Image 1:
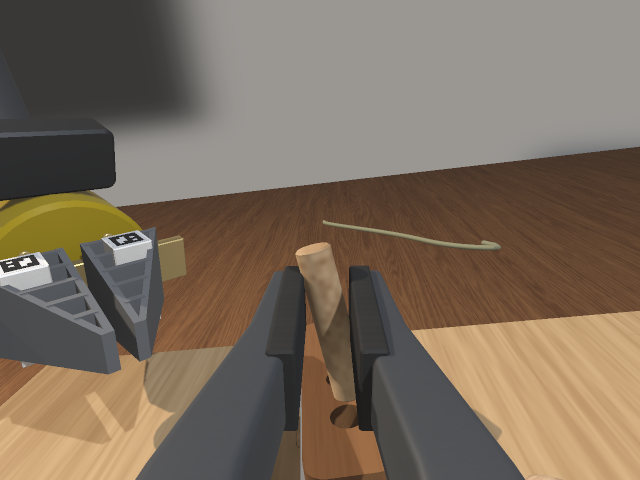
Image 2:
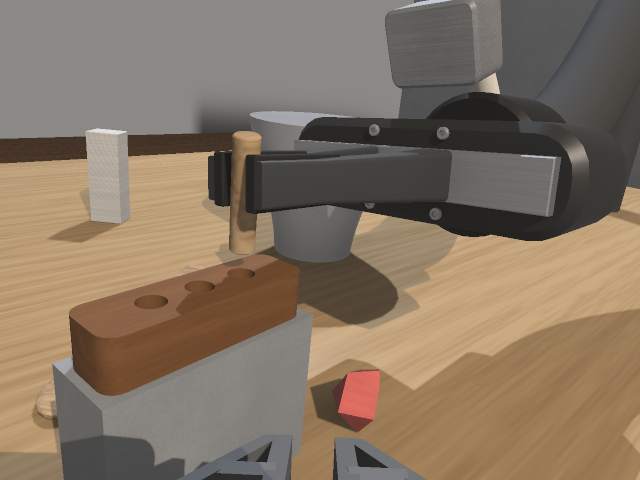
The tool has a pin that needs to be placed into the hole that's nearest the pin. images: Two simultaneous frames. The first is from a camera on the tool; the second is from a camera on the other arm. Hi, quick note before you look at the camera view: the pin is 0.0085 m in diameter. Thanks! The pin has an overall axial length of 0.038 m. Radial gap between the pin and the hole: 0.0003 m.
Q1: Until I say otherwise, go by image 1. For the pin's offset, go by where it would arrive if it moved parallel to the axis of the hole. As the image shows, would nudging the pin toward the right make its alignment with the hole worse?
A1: Yes

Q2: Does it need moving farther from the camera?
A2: Yes.

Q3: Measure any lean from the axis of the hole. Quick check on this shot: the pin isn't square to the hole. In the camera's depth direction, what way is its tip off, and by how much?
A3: Toward the camera, 5.7°

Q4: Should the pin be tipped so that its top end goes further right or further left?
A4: right
